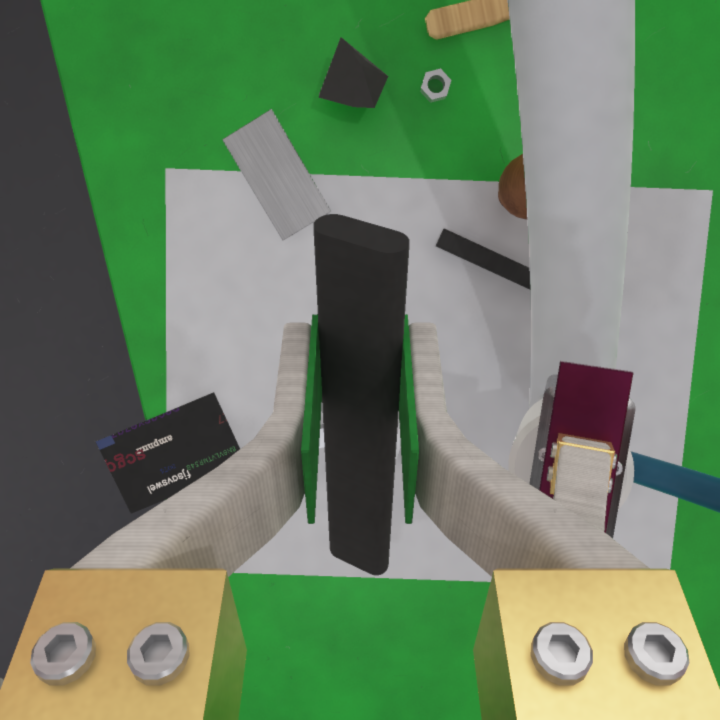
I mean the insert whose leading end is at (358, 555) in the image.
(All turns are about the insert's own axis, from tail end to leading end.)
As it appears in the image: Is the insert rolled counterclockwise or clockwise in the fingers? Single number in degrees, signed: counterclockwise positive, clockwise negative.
-28
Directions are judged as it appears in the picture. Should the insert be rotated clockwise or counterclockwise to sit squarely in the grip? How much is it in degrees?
28° counterclockwise
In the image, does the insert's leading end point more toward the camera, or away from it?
Away
